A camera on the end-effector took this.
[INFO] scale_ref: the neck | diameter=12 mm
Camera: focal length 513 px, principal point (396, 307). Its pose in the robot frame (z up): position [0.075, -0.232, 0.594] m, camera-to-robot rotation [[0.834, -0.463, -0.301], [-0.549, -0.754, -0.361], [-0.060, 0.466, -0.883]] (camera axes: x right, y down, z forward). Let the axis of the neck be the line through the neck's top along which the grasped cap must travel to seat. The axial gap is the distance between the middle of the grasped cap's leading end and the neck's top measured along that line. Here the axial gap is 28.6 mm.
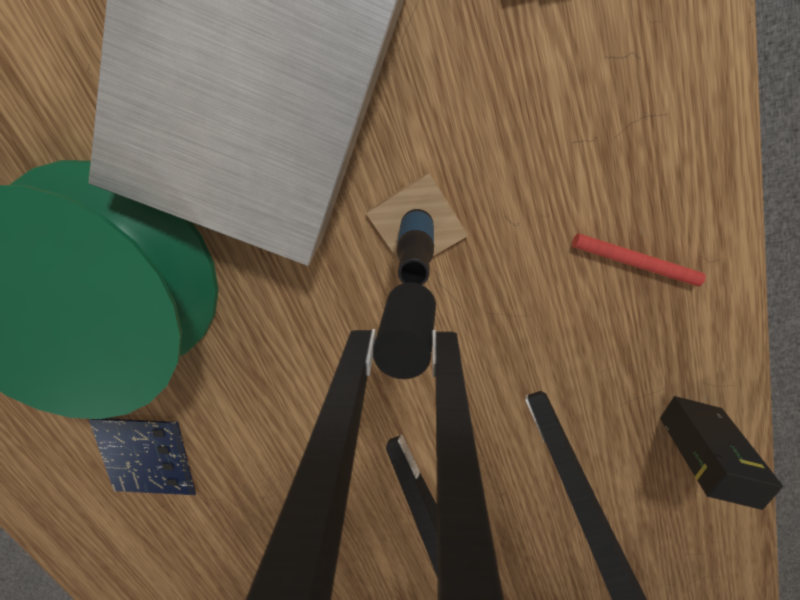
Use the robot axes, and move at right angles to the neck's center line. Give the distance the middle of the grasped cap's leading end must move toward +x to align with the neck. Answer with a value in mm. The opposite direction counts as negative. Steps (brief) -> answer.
Move to the right ≈ 0.0 mm, along [0.81, -0.59, 0.00]
Move away from the viewer ≈ 1.7 mm, along [-0.59, -0.81, 0.00]
x: 0.0 × 0.81 + 1.7 × -0.59 = -1.0 mm
=> -1.0

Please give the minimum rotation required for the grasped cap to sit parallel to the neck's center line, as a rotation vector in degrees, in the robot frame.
[2, 3, 0]

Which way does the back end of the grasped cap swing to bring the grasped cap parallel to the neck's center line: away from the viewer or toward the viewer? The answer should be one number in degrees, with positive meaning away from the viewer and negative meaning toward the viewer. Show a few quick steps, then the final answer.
Leading end at (411, 304)
30 mm back along its center line: (401, 354)
If it were straight, that would be at (407, 354)
The difference has a component of 0.3 px away from the viewer
At about 3.06 px/mm, that's 0.3 / 3.06 = 0.1 mm
Its back end leans asin(0.1 / 30) = 0° that way
=> 0

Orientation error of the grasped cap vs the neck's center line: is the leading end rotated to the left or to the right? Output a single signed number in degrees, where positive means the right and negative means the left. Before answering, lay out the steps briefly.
Leading end at (411, 304)
30 mm back along its center line: (401, 354)
If it were straight, that would be at (407, 354)
The difference has a component of 5.8 px to the left
At about 3.64 px/mm, that's 5.8 / 3.64 = 1.6 mm
Its back end leans asin(1.6 / 30) = 3° that way, so its leading end points to the right
=> 3

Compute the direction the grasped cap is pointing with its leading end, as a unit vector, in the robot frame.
[0.04, -0.03, -1.00]

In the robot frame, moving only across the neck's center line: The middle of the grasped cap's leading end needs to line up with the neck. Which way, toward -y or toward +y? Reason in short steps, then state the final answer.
Move to the right ≈ 0.0 mm, along [0.81, -0.59, 0.00]
Move away from the viewer ≈ 1.7 mm, along [-0.59, -0.81, 0.00]
y: 0.0 × -0.59 + 1.7 × -0.81 = -1.4 mm
=> -y

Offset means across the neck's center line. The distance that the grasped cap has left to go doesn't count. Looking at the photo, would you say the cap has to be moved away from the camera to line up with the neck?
Yes

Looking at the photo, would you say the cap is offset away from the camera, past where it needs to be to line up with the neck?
No
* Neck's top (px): (413, 273)
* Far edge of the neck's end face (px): (412, 287)
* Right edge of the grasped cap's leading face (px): (436, 306)
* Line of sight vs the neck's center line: 24°
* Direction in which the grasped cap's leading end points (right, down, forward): [0.11, -0.46, 0.88]
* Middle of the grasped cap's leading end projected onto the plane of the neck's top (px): (413, 269)
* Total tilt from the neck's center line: 3°
